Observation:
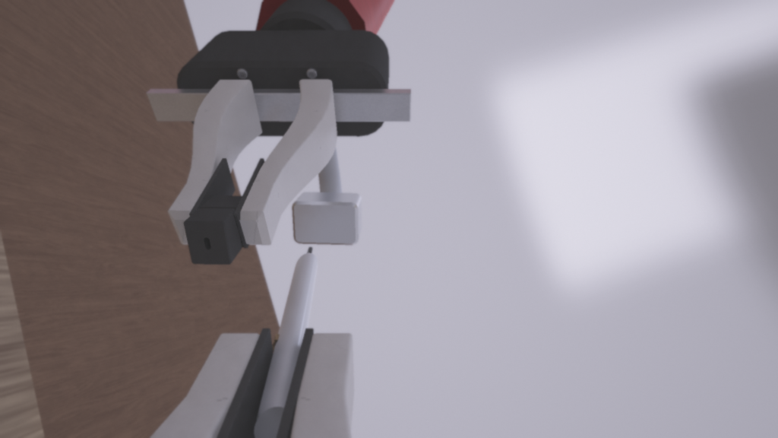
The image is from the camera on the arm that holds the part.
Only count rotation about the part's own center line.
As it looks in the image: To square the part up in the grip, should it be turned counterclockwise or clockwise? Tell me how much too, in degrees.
counterclockwise, 21.1 degrees
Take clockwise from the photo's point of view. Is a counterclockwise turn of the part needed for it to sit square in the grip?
yes
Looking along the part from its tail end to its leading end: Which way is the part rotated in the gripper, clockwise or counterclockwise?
clockwise
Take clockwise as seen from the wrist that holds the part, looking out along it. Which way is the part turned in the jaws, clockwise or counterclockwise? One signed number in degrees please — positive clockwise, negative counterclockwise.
21.1
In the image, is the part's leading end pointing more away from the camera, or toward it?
away
